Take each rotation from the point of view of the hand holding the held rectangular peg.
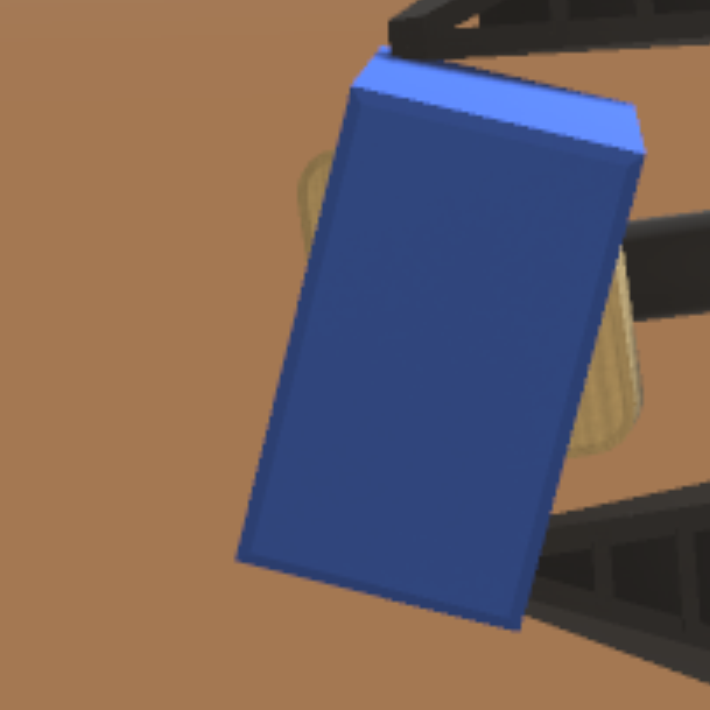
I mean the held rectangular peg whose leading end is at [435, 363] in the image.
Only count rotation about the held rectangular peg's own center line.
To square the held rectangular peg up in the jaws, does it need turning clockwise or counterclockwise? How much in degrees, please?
clockwise, 19 deg
